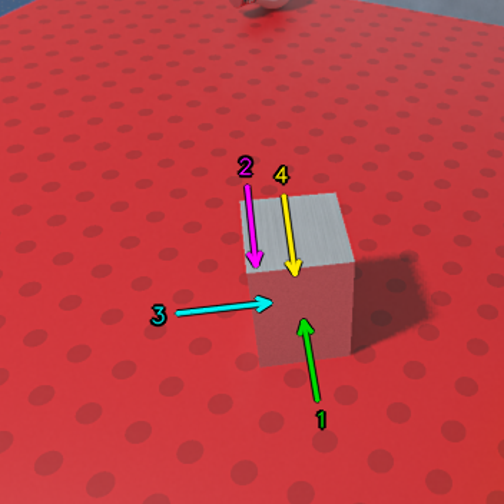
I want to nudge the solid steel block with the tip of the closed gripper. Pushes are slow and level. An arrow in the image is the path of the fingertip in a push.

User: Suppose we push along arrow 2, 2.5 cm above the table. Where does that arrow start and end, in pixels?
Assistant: From (247, 186) to (255, 265)

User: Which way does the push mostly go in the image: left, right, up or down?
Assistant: down

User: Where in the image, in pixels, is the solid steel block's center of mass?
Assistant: (297, 281)

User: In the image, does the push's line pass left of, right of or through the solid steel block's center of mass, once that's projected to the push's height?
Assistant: Left of it

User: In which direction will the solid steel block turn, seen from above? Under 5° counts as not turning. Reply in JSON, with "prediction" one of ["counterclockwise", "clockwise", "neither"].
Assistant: {"prediction": "counterclockwise"}
